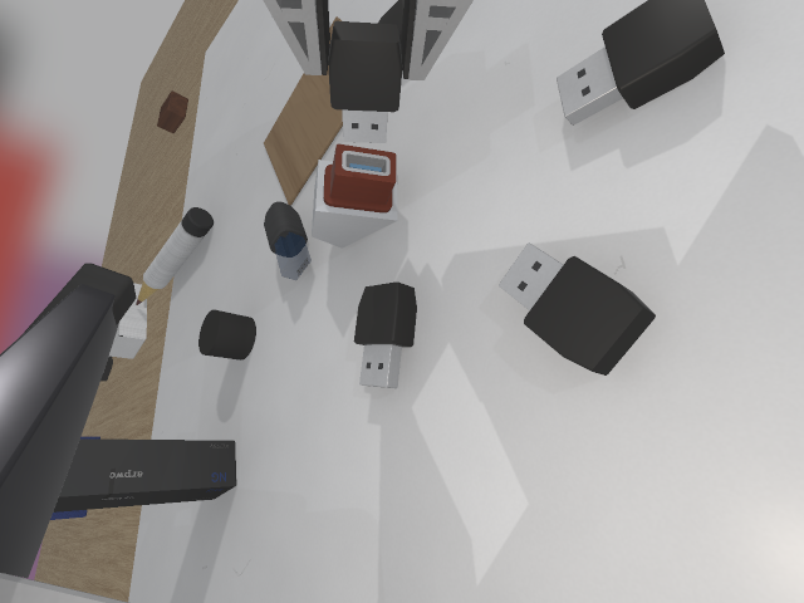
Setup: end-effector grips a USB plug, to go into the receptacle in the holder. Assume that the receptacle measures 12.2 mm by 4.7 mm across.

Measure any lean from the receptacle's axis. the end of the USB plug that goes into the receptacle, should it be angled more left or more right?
left
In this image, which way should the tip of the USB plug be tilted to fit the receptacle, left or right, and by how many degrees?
Left, 12 degrees
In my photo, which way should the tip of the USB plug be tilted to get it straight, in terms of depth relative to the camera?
Away from the camera
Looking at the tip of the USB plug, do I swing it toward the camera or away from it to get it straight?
Away
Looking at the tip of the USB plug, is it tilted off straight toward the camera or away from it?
Toward
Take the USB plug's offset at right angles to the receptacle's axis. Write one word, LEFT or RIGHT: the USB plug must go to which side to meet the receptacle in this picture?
RIGHT
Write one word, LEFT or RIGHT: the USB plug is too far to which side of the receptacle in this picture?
LEFT
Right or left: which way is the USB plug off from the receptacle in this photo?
It's off to the left.
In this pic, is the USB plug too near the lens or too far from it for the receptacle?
Too far
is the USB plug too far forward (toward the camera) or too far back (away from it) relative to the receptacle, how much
too far back, 2.5 mm
